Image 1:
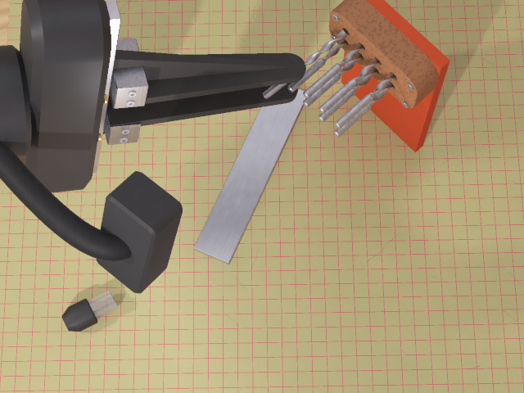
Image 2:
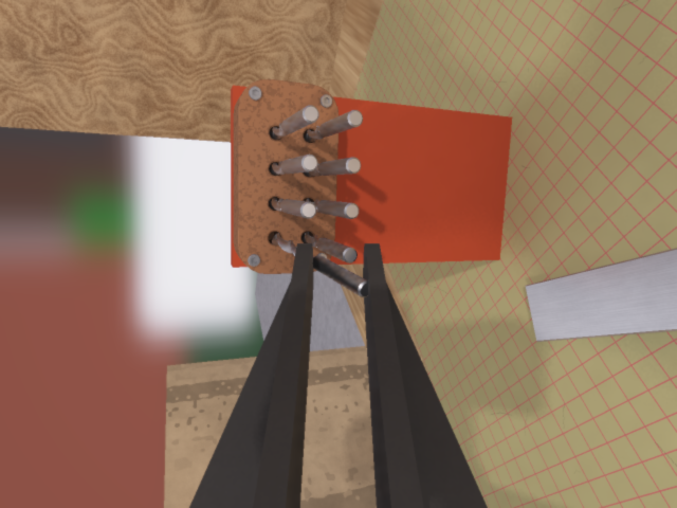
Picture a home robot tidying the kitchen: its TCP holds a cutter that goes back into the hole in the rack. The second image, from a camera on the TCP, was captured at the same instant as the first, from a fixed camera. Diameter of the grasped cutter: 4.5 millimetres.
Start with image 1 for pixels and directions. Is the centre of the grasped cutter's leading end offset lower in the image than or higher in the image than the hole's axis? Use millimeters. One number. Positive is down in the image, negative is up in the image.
0.0

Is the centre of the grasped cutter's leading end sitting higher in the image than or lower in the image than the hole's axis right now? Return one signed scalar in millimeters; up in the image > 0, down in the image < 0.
0.0

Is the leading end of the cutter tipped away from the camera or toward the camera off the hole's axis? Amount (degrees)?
13° toward

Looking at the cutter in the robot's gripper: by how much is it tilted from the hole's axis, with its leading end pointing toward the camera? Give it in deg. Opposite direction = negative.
13

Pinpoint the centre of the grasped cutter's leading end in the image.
(345, 32)

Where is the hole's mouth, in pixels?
(345, 31)

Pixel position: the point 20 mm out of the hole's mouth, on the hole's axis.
(320, 54)

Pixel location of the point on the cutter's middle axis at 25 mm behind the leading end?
(310, 60)

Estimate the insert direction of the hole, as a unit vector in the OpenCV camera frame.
[0.73, -0.65, 0.20]

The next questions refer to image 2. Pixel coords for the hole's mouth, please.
(275, 238)

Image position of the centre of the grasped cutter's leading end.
(275, 238)

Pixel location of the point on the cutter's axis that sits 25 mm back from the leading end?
(306, 256)

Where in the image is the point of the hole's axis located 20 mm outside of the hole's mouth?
(287, 245)

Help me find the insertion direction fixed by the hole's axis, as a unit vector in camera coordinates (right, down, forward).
[-0.34, -0.14, 0.93]

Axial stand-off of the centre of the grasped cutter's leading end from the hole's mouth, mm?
0.7 mm

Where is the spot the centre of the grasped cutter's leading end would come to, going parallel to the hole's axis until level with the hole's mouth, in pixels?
(275, 238)

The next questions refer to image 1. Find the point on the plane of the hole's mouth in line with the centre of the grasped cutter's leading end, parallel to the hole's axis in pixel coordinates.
(345, 32)

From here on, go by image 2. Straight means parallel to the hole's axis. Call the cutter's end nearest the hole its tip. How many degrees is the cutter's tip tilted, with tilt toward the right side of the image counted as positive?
-11°

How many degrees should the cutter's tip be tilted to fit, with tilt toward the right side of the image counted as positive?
11°
